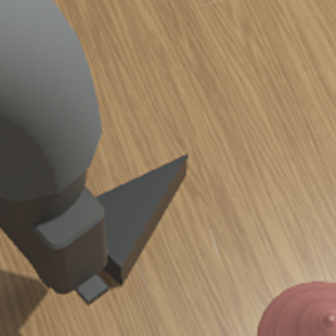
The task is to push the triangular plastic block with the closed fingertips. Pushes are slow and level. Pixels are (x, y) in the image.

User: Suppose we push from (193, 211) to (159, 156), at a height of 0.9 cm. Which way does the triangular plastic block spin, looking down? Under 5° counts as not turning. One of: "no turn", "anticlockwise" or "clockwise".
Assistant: anticlockwise

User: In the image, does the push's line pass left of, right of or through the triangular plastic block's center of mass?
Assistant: Right of it

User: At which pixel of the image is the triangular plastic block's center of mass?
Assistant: (124, 220)

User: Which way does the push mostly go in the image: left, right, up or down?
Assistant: up
